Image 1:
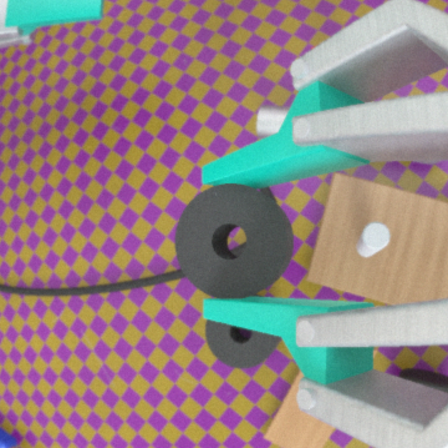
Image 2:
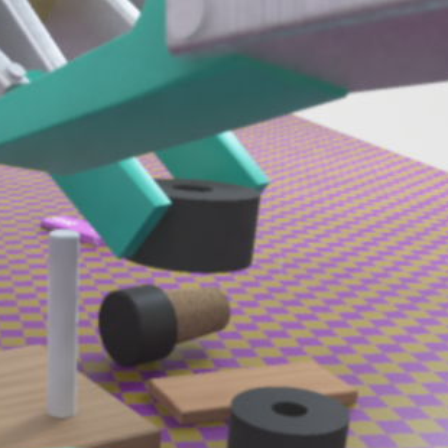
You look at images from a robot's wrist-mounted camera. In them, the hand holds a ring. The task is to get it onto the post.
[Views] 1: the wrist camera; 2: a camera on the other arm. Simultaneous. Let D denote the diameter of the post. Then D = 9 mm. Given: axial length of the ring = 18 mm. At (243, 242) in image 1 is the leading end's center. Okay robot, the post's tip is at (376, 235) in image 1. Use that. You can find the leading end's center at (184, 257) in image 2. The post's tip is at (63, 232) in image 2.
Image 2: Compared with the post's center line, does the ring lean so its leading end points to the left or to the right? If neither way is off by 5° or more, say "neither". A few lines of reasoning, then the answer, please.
Leading end at (184, 257)
10 mm back along its center line: (189, 219)
If it were straight, that would be at (187, 219)
The difference has a component of 1.8 px to the right
At about 3.98 px/mm, that's 1.8 / 3.98 = 0.5 mm
Its top leans asin(0.5 / 10) = 3° that way, so its leading end points to the left
So: neither

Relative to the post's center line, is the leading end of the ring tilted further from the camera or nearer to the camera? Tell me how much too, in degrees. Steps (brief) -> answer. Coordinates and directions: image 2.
If it were straight, the ring would be seen about 75° from end-on
It's seen about 78° from end-on
Its top leans 78 - 75 = 3° further from the camera, so its leading end points nearer to the camera
So: 3° nearer

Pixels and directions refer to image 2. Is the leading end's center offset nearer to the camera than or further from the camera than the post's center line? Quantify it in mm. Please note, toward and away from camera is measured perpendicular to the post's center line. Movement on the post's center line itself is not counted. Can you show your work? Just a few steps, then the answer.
Leading end at (184, 257), post at (63, 232)
Gap along the axis ≈ 1.3 mm
Pushed straight on, it lands at (184, 262)
Its miss has a component of 26.5 px nearer to the camera
Scale that way ≈ 0.94 px/mm
Offset = 26.5 / 0.94 = 28.2 mm
So: 28.2 mm nearer
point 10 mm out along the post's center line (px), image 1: (379, 232)
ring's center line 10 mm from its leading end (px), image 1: (235, 241)
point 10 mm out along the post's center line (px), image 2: (64, 198)
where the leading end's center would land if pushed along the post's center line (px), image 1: (243, 242)

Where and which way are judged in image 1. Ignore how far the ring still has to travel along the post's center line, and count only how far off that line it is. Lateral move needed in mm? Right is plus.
43.6 mm

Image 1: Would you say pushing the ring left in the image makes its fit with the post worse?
Yes
